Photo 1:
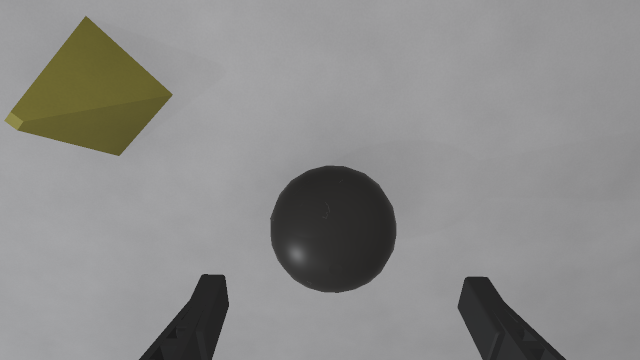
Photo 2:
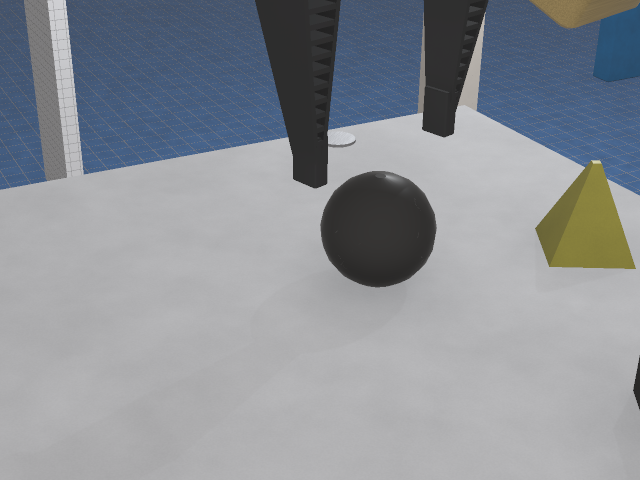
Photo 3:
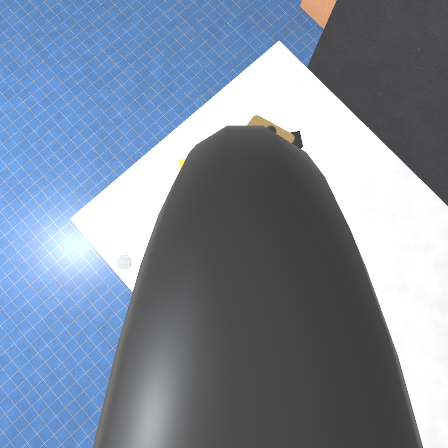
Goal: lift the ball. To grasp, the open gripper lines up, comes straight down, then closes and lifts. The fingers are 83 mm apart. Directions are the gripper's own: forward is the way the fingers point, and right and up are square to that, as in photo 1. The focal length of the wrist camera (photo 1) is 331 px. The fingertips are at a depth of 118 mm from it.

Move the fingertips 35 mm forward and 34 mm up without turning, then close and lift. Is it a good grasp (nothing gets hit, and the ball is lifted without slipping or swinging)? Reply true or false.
false

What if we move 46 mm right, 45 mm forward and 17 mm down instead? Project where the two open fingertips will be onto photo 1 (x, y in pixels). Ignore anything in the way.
(345, 251) and (511, 253)

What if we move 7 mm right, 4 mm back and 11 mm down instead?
(248, 322) and (479, 323)

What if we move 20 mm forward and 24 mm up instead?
(234, 204) and (452, 206)
